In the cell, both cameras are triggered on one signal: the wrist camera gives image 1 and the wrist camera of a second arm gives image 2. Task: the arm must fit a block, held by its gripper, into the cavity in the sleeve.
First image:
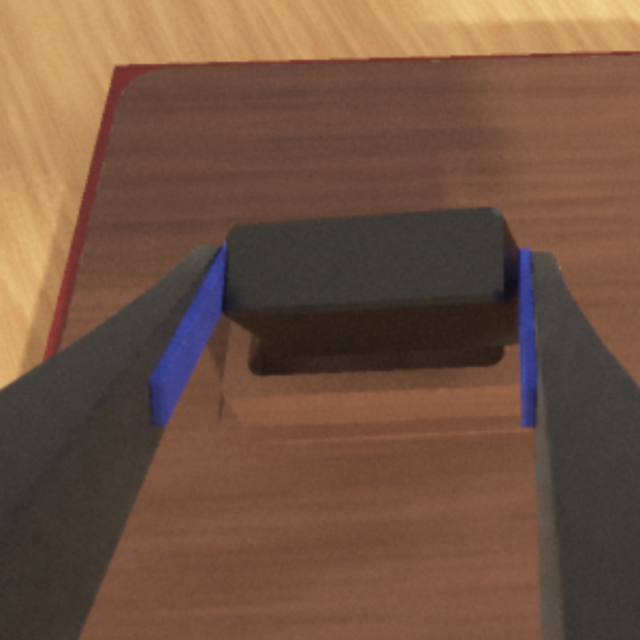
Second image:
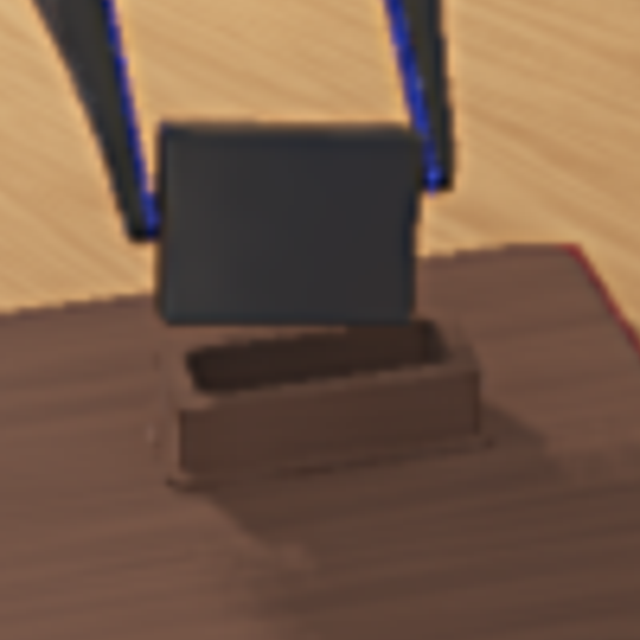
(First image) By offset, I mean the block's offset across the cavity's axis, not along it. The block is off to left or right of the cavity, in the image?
Right
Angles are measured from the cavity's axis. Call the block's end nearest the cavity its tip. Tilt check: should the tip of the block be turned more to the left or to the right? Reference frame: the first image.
left
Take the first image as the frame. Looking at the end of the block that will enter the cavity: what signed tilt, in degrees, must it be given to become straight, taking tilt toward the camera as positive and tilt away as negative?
13°
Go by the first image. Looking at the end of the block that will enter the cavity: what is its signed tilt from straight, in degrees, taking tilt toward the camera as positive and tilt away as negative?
-13°
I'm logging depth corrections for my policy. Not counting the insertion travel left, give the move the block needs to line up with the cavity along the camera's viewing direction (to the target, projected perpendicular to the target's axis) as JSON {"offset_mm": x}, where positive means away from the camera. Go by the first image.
{"offset_mm": 1.4}
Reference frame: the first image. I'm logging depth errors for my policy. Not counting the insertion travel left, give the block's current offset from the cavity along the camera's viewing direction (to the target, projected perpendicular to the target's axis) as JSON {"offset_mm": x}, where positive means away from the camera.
{"offset_mm": -1.4}
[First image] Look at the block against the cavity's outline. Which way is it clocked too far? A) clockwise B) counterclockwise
A
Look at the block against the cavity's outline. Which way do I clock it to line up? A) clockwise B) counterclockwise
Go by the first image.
B
